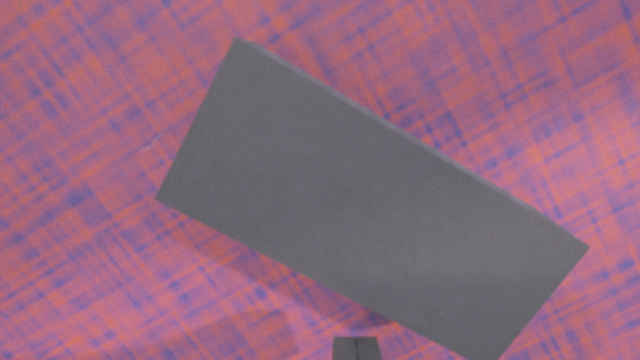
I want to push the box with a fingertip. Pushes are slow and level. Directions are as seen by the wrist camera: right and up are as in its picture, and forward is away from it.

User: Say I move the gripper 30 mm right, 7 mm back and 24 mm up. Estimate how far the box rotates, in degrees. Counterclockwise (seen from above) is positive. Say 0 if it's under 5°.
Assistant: 27

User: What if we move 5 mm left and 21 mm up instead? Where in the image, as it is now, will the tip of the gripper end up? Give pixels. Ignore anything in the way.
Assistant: (335, 286)

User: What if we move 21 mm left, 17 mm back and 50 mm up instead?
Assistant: (274, 182)
